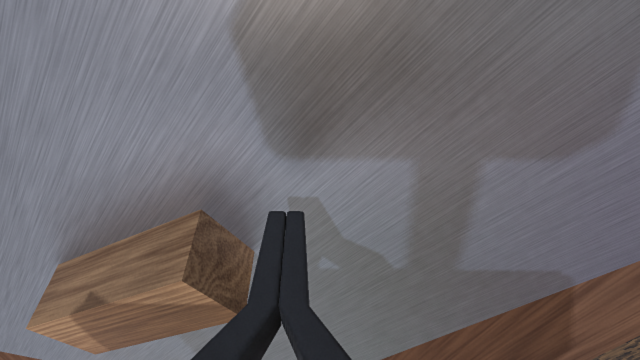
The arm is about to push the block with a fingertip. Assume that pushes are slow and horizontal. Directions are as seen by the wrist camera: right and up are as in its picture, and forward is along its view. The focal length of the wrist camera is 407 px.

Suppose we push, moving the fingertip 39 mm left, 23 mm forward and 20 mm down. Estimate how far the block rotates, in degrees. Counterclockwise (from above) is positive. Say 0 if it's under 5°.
0

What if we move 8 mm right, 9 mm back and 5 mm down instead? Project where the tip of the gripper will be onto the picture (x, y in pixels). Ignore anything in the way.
[318, 251]

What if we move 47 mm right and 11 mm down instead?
[481, 272]

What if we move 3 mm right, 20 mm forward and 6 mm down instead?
[303, 237]
